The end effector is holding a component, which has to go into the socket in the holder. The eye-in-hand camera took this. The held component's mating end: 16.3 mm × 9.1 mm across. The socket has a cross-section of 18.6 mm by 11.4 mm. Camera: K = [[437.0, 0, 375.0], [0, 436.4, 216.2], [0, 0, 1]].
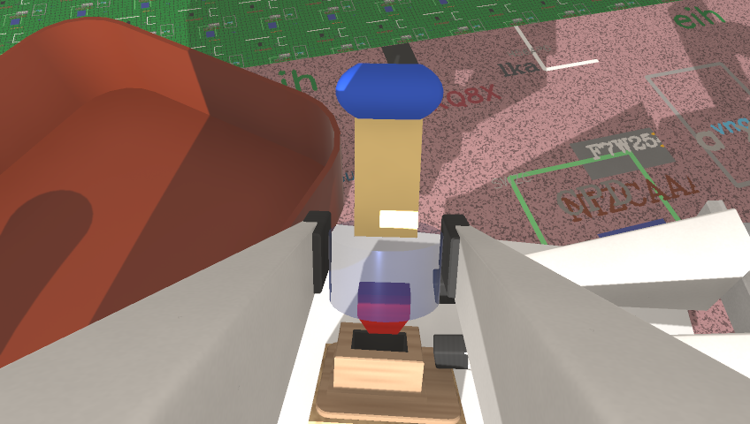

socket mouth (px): (379, 340)
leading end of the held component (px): (383, 329)
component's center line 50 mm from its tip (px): (387, 178)
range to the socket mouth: 16.5 cm
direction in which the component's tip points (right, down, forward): [-0.02, 0.96, 0.29]
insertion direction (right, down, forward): [-0.06, 0.96, 0.29]
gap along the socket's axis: 12.6 mm
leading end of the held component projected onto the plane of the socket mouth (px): (381, 362)
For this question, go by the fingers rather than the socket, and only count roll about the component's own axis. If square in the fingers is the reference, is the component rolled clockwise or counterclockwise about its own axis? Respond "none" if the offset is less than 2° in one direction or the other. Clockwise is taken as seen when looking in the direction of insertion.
none
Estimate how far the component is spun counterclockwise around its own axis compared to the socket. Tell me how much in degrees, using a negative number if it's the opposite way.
-1
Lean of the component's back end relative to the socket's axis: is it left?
yes
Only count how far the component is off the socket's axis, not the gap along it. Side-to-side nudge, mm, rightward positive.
-1.0 mm
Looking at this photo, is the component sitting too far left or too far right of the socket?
It's sitting too far right.
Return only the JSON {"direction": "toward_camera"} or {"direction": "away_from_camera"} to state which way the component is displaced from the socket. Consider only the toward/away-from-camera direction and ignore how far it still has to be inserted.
{"direction": "toward_camera"}
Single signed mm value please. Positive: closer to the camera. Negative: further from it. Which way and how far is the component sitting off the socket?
13.3
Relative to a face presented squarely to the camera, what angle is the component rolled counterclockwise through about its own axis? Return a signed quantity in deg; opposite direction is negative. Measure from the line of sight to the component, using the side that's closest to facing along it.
0
